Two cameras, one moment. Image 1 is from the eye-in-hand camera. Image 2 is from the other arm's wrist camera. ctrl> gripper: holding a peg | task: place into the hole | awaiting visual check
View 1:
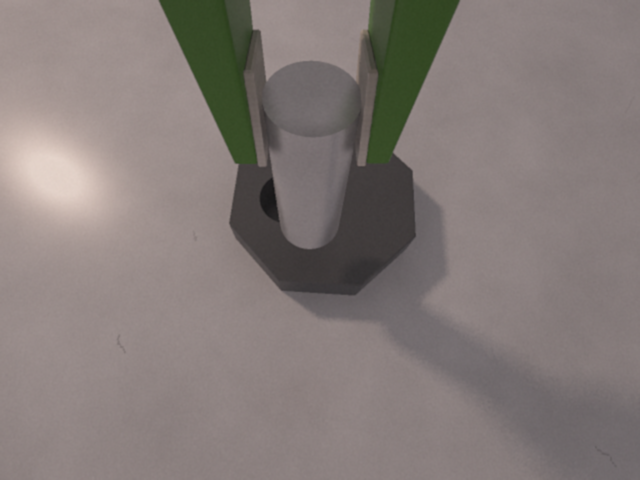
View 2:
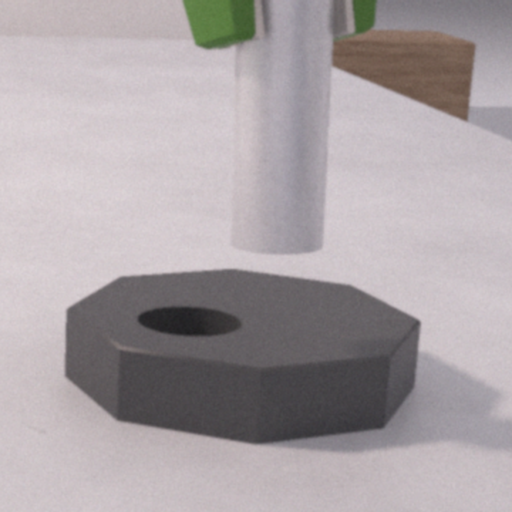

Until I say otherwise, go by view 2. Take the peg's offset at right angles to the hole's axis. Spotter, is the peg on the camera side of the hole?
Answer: Yes

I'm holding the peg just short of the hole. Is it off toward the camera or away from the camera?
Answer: It's off toward the camera.

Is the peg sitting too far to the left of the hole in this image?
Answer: No

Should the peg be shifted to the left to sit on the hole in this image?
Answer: Yes

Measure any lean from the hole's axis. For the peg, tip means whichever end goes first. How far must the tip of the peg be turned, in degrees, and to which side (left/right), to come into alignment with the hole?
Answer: 2 degrees, left

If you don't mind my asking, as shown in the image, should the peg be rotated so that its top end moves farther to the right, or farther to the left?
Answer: Its top end should move 2° farther to the right.
